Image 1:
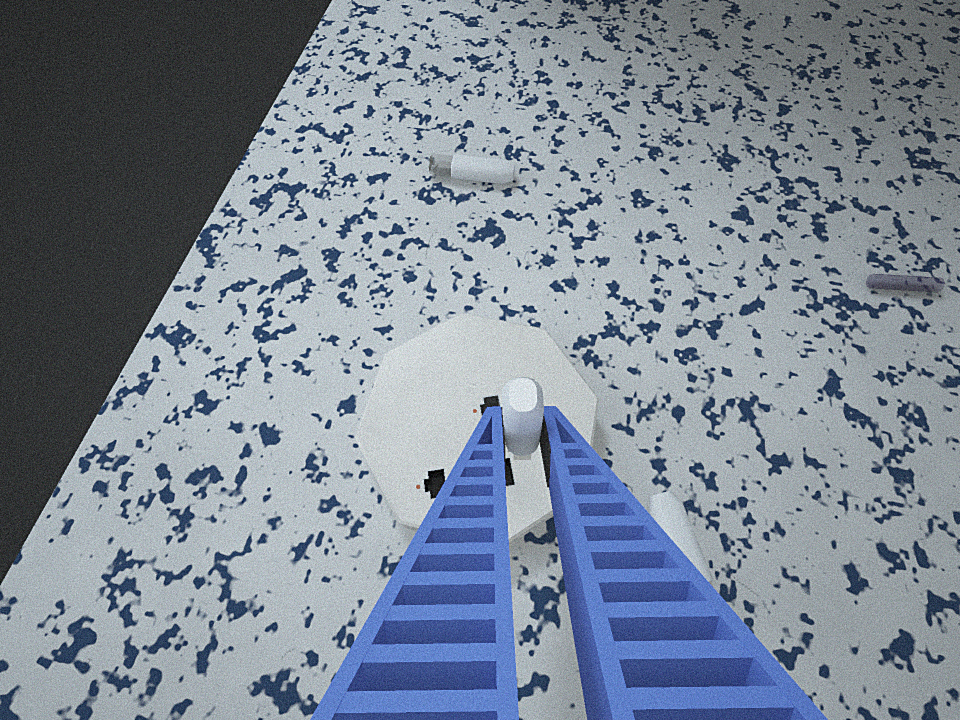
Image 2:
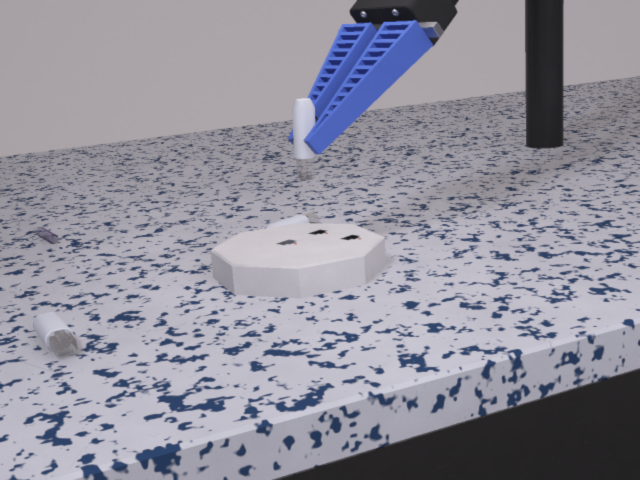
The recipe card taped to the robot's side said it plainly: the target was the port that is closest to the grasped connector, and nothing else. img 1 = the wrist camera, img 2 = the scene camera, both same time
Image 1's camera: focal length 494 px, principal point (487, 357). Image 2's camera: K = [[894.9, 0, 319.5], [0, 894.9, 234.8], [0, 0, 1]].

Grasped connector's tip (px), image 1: (521, 445)
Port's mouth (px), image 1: (504, 472)
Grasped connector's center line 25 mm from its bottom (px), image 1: (522, 426)
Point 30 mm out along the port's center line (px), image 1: (505, 456)
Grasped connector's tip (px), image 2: (306, 178)
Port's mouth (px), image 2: (317, 232)
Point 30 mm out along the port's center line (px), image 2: (314, 190)
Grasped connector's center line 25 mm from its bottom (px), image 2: (304, 143)
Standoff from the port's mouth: 3.8 cm
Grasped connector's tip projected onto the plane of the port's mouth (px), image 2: (310, 231)
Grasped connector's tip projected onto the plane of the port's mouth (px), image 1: (517, 467)
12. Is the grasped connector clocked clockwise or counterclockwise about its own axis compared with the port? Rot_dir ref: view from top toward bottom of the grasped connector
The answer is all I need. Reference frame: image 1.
Clockwise
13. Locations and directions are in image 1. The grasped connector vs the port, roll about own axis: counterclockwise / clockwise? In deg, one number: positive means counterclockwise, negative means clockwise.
-9
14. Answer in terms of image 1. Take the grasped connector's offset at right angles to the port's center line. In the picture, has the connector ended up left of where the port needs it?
No
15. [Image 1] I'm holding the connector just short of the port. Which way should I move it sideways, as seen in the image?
Left.
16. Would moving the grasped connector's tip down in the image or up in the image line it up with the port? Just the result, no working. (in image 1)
Down
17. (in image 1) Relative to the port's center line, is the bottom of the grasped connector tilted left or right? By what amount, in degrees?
2° right
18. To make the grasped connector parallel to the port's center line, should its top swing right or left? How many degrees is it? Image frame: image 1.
2° right
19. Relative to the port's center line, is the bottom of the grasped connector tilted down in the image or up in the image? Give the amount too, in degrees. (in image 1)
0°
